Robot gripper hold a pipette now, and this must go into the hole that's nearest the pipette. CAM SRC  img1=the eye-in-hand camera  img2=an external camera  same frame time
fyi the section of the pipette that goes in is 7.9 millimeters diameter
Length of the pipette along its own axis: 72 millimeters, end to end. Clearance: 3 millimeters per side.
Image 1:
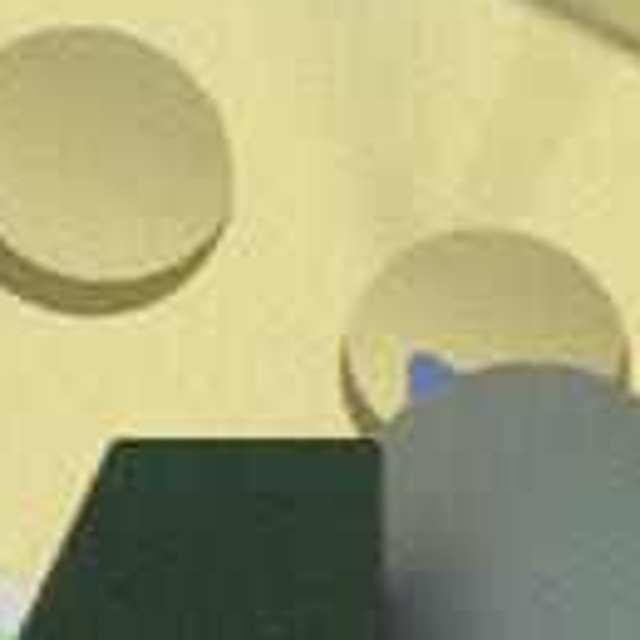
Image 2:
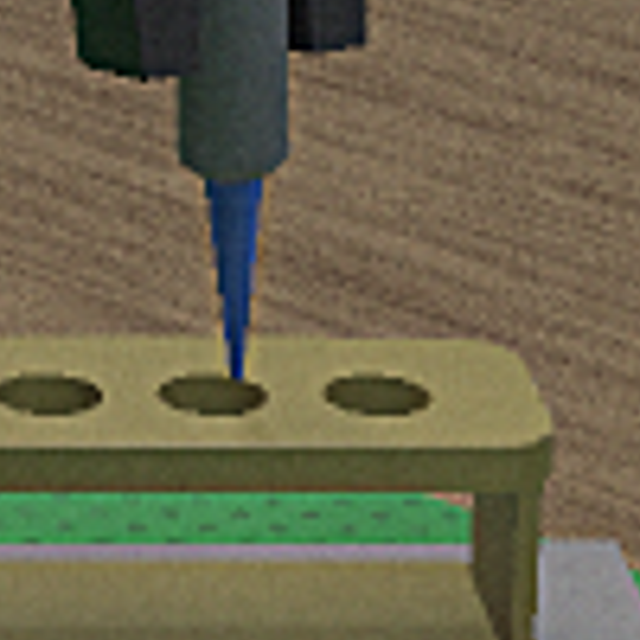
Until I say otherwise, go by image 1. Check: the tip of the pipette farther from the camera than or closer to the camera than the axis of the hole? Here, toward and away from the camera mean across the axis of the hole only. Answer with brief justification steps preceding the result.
Image 1: tip at [423, 367], hole at [484, 368]
Image 2: tip at [236, 376], hole at [212, 395]
Let g be the gap along the axis, d the offset away from image 1's camera, and s the offset to the right in image 1
s ≈ -2.9 mm
In image 1 it looks -0.1 mm out along the axis: 0.31 g + 0.95 d + 0.03 s = -0.1
In image 2 it looks 2.5 mm out along the axis: 0.93 g + 0.3 d - 0.2 s = 2.5
Solving: g = 2.3 mm, d = -0.8 mm
Answer: Closer
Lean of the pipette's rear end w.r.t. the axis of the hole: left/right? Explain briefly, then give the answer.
Tip at [423, 367]
30 mm back along its center line: [519, 541]
If it were straight, that would be at [407, 619]
The difference has a component of 109.3 px right
At about 27.13 px/mm, that's 109.3 / 27.13 = 4.0 mm
Its rear end leans asin(4.0 / 30) = 8° that way, so its tip points left
Answer: Right
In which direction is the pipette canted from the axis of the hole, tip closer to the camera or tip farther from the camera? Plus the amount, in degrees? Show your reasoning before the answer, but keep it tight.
Tip at [423, 367]
30 mm back along its center line: [519, 541]
If it were straight, that would be at [407, 619]
The difference has a component of 77.3 px closer to the camera
At about 25.11 px/mm, that's 77.3 / 25.11 = 3.1 mm
Its rear end leans asin(3.1 / 30) = 6° that way, so its tip points farther from the camera
Answer: Farther, 6°
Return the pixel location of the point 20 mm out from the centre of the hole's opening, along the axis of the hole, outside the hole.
[485, 520]
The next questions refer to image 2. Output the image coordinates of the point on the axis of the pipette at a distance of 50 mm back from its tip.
[231, 13]
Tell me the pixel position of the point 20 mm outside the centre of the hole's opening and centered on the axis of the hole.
[220, 241]
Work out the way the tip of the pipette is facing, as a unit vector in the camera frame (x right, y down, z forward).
[0.02, 0.96, 0.27]
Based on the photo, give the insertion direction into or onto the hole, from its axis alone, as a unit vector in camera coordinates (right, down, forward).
[-0.04, 0.99, 0.11]
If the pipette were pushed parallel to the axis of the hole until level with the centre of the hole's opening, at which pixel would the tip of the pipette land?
[235, 393]
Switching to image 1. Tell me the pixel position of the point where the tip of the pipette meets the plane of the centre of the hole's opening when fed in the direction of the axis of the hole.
[423, 352]
